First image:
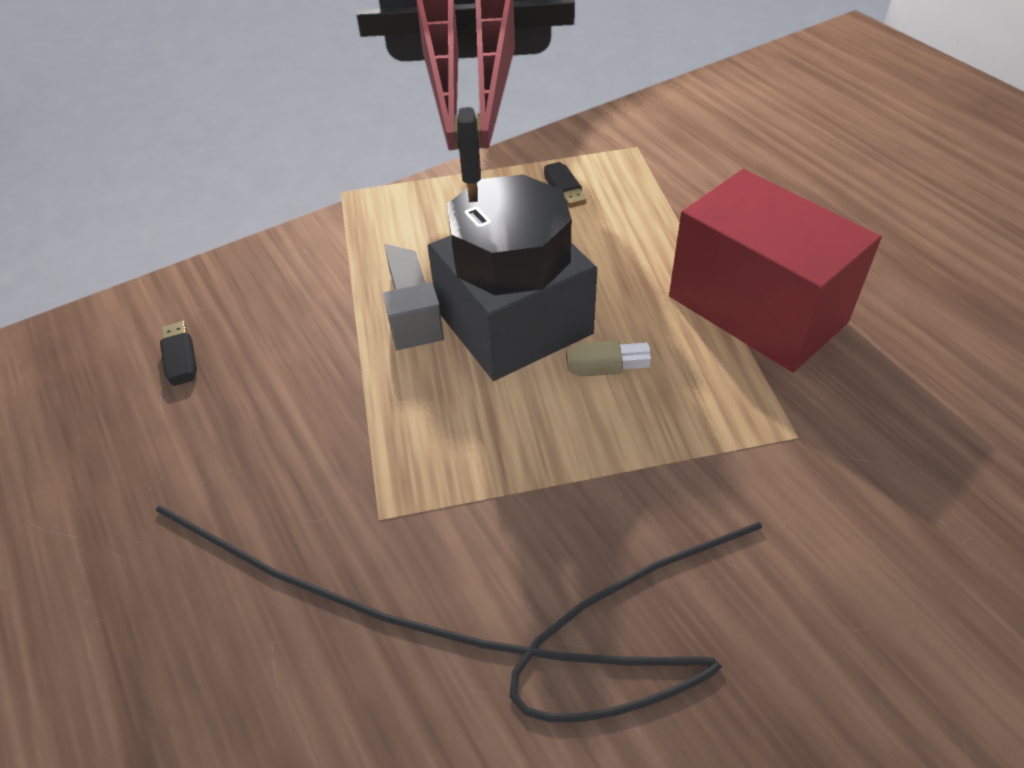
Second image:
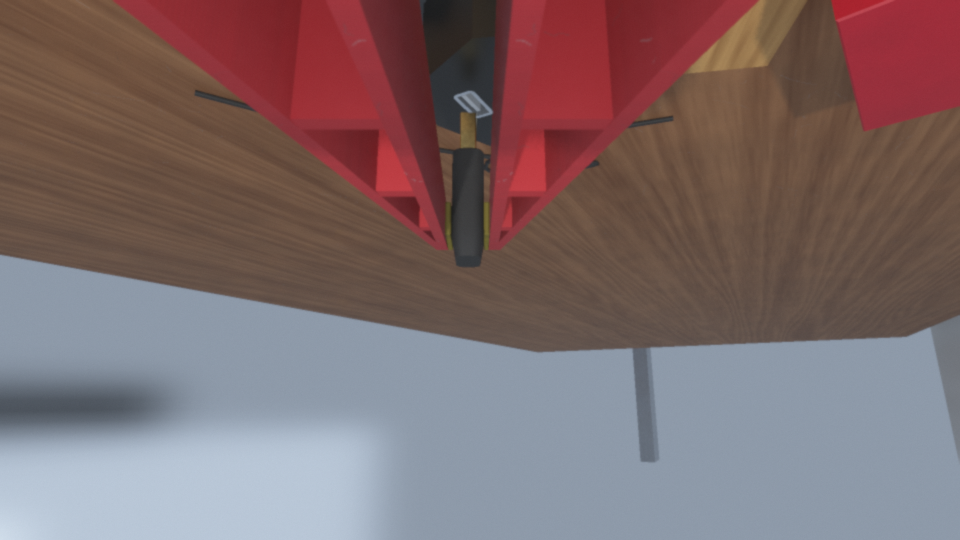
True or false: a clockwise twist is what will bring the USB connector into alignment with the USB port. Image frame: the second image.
False

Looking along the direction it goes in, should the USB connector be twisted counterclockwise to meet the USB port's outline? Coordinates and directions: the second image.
Yes.

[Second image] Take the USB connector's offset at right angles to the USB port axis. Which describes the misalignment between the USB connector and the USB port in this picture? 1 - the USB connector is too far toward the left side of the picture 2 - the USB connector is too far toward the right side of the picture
1

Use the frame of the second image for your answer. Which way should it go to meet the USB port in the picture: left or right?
Right

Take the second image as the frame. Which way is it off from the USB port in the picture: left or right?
Left

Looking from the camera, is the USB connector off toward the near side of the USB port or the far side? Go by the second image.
Near side

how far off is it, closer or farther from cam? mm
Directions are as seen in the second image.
closer, 5.0 mm

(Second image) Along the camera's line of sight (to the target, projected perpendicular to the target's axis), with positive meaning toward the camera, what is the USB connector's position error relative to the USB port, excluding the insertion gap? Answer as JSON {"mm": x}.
{"mm": 5.0}
